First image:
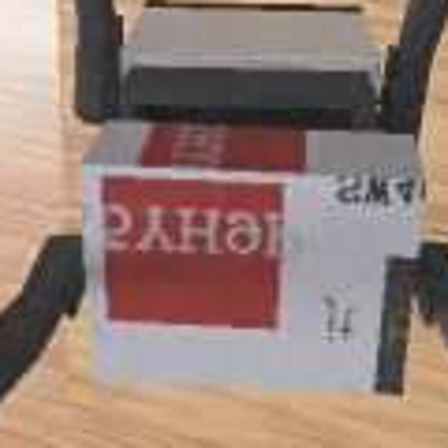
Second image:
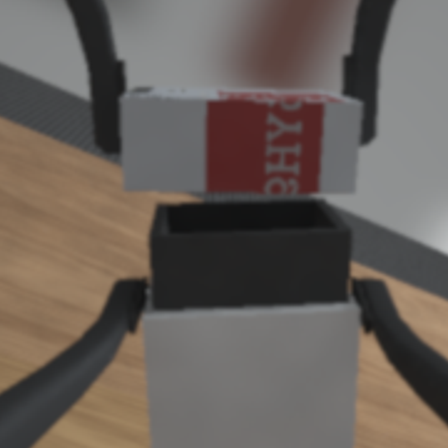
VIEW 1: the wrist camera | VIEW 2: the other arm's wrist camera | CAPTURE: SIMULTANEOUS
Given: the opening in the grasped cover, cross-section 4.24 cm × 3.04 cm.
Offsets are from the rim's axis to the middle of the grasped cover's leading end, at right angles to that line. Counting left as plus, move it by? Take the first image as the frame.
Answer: 2 mm

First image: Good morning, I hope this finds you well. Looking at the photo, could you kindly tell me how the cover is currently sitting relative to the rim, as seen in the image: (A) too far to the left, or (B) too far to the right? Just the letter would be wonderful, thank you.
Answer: B

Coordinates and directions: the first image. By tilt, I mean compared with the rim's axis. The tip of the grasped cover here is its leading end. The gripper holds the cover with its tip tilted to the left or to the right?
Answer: The tip is tilted to the right.

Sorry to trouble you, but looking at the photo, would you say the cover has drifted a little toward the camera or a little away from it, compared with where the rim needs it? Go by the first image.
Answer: away
